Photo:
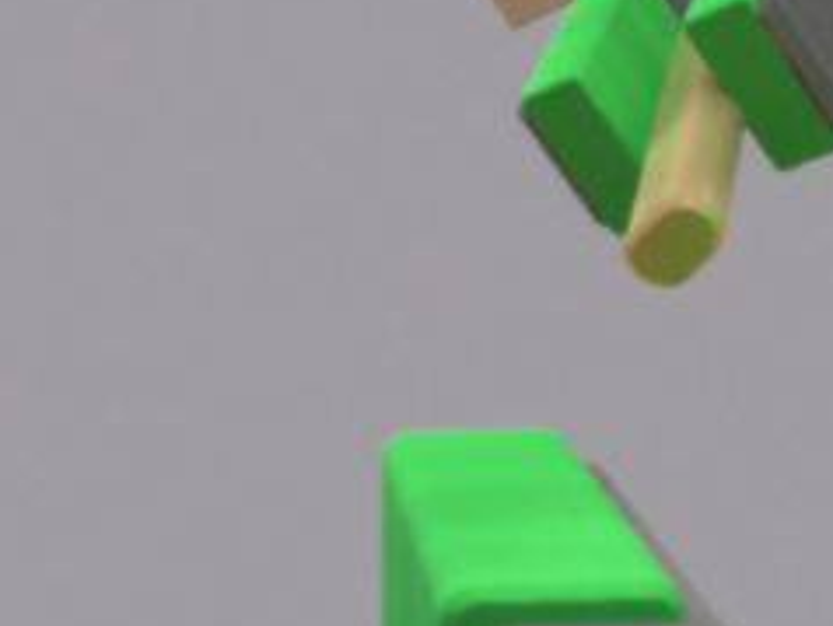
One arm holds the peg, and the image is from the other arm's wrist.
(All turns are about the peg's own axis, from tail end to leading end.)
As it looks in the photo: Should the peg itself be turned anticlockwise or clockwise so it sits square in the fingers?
clockwise

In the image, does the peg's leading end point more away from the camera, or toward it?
toward
